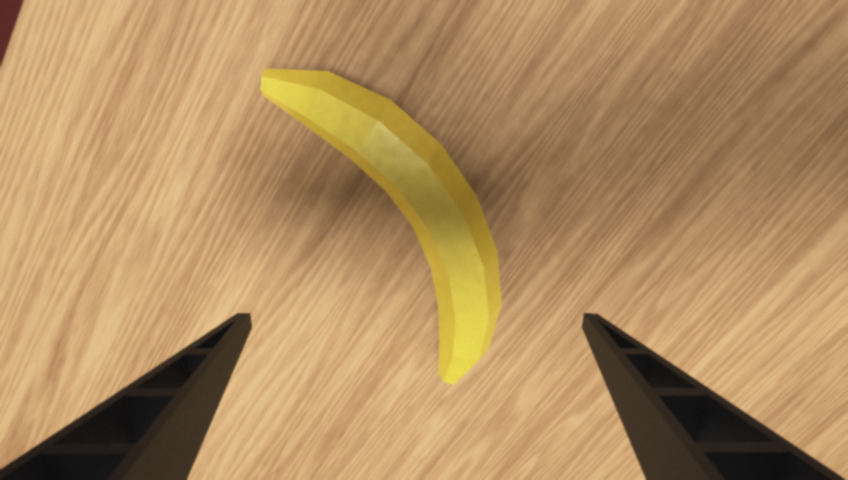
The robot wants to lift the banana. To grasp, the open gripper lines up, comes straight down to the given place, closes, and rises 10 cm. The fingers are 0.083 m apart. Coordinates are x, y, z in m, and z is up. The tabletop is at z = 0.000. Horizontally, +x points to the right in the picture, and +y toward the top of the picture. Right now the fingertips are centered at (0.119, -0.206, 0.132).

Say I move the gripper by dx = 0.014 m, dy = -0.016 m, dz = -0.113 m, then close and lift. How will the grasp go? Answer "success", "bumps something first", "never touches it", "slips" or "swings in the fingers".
slips
